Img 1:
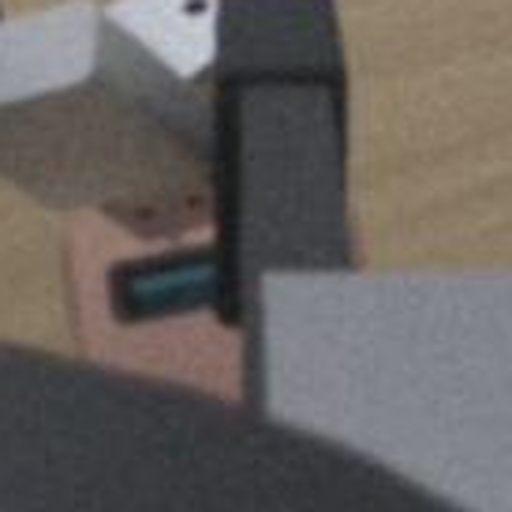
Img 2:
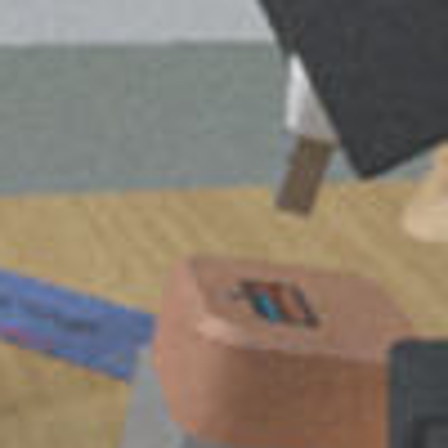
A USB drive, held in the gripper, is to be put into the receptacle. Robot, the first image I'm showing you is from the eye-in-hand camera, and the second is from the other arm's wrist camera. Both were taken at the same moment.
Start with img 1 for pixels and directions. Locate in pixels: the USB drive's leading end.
(198,208)
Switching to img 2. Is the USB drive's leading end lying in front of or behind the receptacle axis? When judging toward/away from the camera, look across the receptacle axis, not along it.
Behind
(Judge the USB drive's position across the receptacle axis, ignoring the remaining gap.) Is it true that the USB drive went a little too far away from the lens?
Yes
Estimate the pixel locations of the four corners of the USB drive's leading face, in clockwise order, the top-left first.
(277,152), (313,161), (310,219), (272,209)
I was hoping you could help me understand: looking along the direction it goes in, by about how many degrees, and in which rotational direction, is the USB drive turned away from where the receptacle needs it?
10° clockwise
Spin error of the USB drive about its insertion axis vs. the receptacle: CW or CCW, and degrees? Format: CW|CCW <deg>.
CW 10
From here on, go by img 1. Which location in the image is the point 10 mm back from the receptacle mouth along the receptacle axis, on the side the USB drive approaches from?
(168,233)
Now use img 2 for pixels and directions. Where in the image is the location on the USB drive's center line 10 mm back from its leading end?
(316,116)
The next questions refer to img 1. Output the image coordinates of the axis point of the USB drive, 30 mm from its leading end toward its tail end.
(20,71)
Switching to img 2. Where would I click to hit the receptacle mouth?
(277,302)
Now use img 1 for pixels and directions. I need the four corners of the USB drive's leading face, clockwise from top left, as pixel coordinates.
(142,200), (256,172), (257,216), (142,243)
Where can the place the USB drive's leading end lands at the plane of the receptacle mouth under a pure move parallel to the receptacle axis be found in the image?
(216,273)
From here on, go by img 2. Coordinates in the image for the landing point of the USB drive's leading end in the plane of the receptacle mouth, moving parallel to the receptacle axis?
(271,292)
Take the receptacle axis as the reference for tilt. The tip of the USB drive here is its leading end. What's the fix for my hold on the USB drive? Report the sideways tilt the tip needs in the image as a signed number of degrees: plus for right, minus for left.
6°
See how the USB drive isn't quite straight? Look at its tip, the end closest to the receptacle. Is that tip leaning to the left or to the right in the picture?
Left
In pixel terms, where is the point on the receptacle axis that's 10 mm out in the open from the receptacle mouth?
(294,221)
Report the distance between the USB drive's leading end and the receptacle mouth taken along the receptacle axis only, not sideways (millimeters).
13.5 mm
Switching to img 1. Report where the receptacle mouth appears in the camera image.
(182,280)
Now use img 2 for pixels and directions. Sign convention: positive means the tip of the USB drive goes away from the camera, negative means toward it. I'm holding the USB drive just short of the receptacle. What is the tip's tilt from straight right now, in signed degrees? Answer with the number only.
21
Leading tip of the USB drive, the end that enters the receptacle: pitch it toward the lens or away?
Toward the lens
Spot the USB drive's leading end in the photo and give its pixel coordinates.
(293,185)
